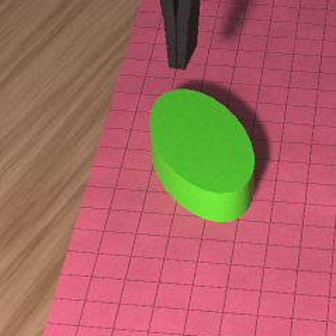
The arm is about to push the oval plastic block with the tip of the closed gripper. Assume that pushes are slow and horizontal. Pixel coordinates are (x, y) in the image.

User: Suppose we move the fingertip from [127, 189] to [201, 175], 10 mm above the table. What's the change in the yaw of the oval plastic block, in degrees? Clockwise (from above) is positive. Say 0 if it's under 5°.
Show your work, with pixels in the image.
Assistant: In the image, it goes mostly right.
The center of mass is at [201, 153].
The push's line passes below the center of mass.
Pushing right, below the center of mass, turns it counterclockwise.
Answer: -27
